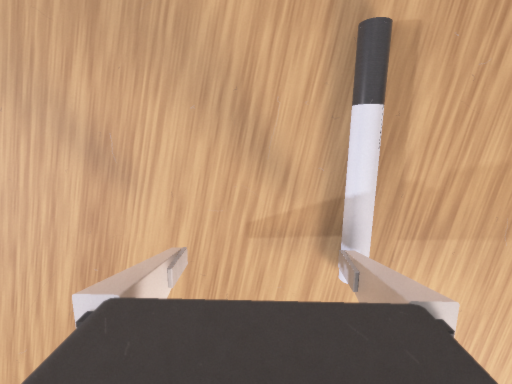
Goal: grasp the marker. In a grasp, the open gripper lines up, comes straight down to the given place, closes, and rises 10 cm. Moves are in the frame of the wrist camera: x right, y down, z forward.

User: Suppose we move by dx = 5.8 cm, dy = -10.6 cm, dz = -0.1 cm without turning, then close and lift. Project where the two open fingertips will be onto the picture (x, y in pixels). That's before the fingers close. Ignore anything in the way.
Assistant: [296, 55] and [449, 55]

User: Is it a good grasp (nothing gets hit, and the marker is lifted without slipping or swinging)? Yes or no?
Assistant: Yes

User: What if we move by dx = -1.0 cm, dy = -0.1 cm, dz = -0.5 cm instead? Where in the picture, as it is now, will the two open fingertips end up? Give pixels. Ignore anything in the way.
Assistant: [165, 256] and [321, 259]
